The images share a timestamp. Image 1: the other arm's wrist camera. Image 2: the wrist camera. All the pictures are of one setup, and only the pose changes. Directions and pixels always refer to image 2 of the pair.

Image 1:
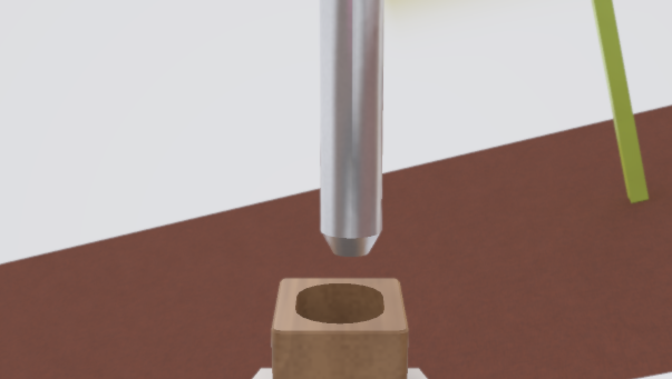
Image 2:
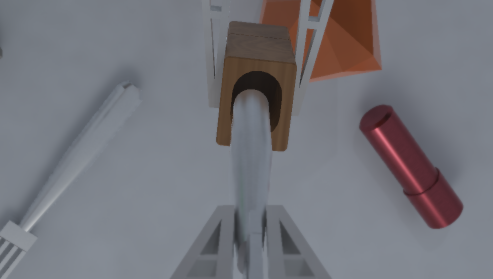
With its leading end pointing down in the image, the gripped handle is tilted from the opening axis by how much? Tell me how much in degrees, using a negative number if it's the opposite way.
0
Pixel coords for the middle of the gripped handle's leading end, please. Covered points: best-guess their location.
(250, 112)
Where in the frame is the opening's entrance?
(256, 104)
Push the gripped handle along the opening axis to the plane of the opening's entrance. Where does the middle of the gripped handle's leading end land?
(250, 104)

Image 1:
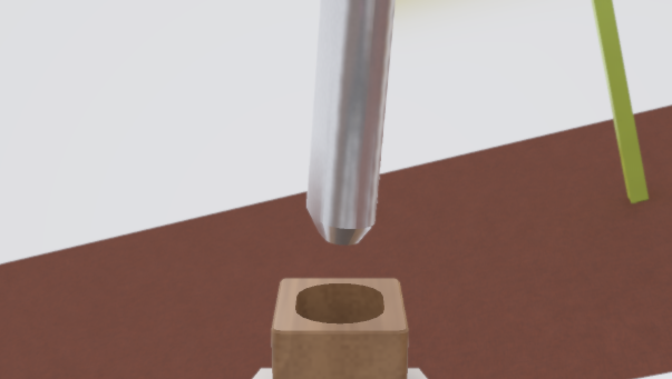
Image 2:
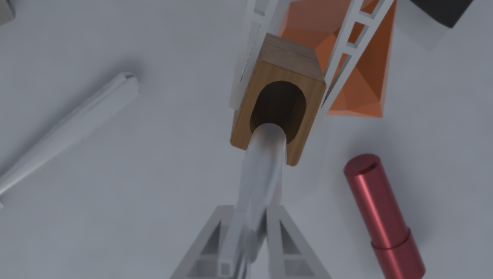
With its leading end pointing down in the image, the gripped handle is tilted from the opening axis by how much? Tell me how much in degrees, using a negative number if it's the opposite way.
5
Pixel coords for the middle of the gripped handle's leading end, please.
(269, 148)
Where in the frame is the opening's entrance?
(277, 114)
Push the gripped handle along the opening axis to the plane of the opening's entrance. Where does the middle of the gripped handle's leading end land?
(269, 139)

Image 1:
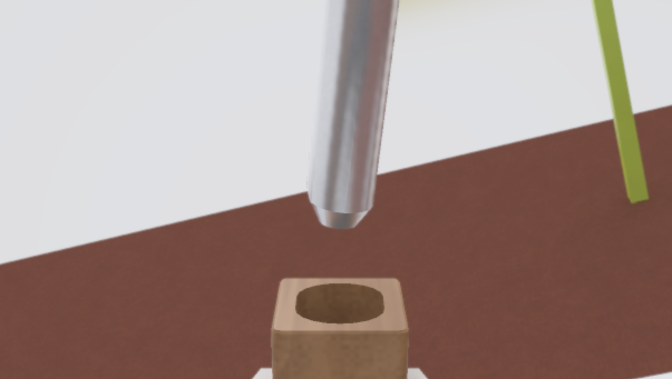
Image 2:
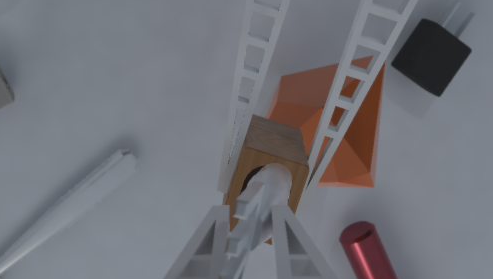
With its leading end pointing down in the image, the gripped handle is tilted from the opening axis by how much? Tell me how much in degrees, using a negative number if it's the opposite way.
10
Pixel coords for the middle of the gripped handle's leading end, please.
(273, 189)
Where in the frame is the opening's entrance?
(263, 197)
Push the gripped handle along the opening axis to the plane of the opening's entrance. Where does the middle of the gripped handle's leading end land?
(272, 175)
